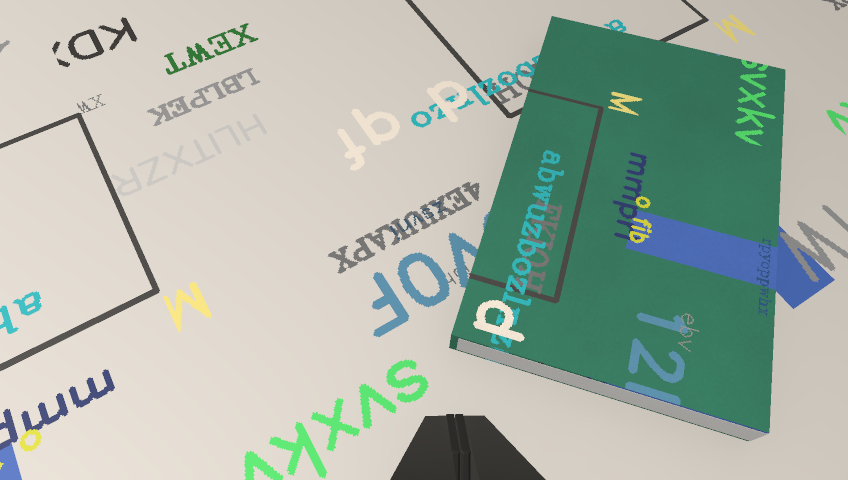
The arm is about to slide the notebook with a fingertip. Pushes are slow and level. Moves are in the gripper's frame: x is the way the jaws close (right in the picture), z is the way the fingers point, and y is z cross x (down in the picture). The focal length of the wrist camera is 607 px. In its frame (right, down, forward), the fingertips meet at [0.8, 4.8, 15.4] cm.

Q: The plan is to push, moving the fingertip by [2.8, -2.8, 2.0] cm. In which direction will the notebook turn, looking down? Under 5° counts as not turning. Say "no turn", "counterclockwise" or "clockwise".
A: no turn

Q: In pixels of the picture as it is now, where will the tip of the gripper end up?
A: [550, 301]
